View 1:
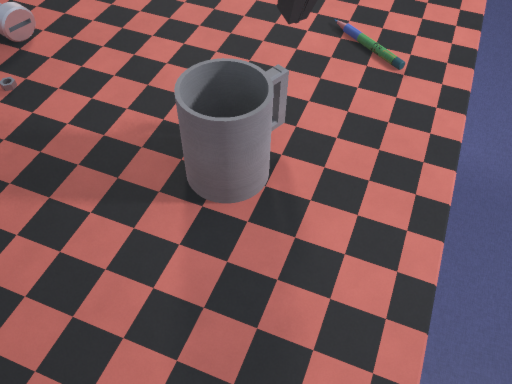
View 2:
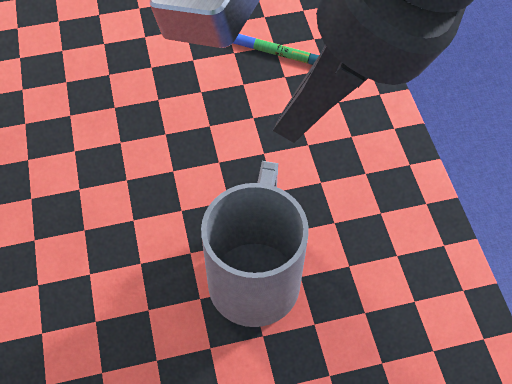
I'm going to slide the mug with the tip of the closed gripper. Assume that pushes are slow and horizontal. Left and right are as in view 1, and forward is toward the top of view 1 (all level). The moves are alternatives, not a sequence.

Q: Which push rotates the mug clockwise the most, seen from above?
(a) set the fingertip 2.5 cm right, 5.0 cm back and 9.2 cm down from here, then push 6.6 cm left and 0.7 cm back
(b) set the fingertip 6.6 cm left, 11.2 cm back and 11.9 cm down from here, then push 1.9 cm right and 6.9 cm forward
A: (a)

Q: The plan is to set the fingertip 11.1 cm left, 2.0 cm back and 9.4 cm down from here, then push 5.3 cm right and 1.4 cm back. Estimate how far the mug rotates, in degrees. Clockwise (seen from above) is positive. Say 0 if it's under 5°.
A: -46

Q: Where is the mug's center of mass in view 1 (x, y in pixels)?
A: (232, 134)

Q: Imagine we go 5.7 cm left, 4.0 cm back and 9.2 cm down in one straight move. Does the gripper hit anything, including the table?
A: Yes

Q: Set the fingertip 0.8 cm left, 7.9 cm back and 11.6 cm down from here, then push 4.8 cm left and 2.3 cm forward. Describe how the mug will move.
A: It slides, and turns clockwise by about 30° (seen from above).

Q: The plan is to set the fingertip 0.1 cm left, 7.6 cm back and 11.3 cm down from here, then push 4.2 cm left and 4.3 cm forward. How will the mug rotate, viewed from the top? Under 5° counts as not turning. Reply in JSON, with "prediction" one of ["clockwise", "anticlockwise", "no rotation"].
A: {"prediction": "clockwise"}

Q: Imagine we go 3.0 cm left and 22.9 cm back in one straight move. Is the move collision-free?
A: Yes.

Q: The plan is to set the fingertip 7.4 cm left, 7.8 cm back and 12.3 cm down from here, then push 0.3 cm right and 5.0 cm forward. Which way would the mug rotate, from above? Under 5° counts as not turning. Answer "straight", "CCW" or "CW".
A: CW
